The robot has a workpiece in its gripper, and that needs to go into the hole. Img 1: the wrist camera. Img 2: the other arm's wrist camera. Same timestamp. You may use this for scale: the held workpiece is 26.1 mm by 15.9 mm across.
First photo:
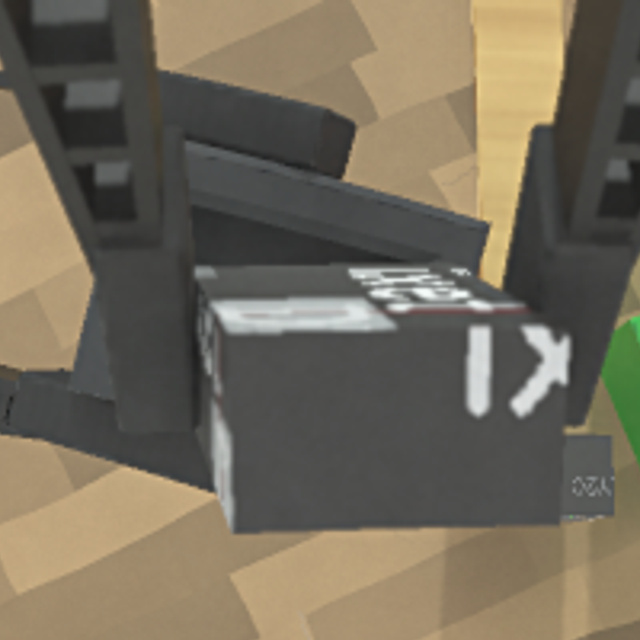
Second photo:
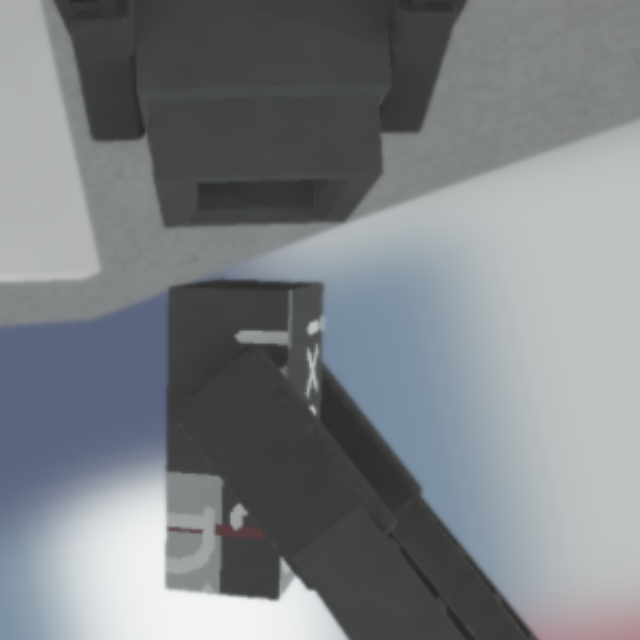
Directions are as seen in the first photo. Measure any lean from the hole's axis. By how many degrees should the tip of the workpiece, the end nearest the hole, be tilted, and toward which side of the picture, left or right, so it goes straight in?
8° to the right
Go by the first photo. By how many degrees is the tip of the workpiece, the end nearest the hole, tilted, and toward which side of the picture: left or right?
8° to the left
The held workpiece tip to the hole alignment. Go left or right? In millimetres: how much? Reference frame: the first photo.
Left, 5 mm
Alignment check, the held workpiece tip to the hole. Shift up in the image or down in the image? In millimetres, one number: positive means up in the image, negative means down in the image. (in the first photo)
3
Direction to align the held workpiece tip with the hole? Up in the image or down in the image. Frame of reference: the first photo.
Up
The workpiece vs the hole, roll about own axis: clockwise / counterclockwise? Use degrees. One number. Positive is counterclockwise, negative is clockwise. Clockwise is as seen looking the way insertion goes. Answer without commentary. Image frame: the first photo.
16
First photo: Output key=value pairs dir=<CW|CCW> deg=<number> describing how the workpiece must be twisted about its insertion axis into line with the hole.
dir=CW deg=16
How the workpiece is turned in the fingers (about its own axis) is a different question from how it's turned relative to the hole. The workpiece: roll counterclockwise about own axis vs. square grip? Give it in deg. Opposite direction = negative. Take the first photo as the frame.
-1
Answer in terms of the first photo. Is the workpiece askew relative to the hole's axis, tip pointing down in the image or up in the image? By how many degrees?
Up, 5°
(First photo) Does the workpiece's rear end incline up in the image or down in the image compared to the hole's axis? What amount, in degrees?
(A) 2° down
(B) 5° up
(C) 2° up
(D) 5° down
D
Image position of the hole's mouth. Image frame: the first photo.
(275, 308)
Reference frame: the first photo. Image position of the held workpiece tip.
(323, 343)
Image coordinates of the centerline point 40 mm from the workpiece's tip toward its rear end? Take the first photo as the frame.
(398, 428)
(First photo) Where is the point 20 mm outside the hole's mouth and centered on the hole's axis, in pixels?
(271, 320)
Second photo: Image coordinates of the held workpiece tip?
(251, 283)
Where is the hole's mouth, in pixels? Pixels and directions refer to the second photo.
(261, 202)
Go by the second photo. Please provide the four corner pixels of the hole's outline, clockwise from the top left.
(197, 185), (335, 181), (314, 217), (198, 221)
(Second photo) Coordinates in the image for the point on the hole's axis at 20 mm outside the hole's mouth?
(267, 351)
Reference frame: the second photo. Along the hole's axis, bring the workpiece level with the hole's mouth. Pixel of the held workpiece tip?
(248, 210)
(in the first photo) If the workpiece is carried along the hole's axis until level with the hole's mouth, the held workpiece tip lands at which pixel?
(323, 336)
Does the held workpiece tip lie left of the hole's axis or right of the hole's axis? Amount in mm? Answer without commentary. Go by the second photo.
Left, 2 mm
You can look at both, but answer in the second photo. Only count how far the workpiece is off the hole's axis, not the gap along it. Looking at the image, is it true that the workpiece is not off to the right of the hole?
Yes
